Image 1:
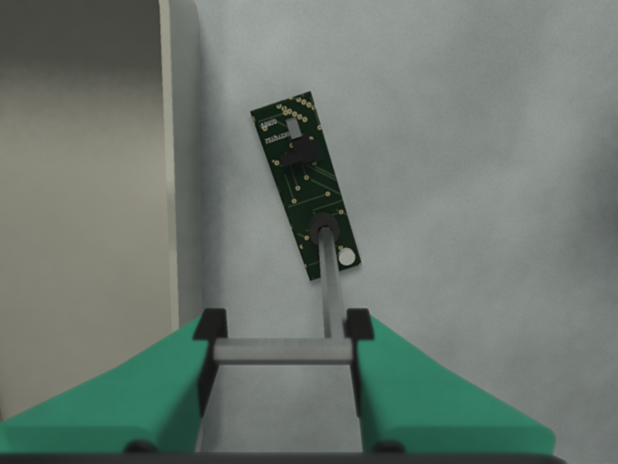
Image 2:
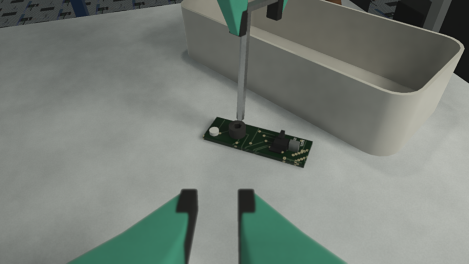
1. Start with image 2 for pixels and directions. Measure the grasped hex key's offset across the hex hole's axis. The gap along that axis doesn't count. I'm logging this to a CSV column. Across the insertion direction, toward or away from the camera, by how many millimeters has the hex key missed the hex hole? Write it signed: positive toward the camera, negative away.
1

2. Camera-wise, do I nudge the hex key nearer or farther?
farther

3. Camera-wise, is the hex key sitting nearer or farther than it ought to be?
nearer

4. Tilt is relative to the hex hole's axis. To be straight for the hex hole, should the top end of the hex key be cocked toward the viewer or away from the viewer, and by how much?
Toward the viewer, 3°

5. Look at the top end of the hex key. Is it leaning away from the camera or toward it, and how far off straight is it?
Away from the camera, 3 degrees

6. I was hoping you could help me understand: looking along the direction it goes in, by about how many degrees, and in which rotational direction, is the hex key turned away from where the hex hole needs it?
17° clockwise

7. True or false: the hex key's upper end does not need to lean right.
true

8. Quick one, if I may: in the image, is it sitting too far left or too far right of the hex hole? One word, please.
right
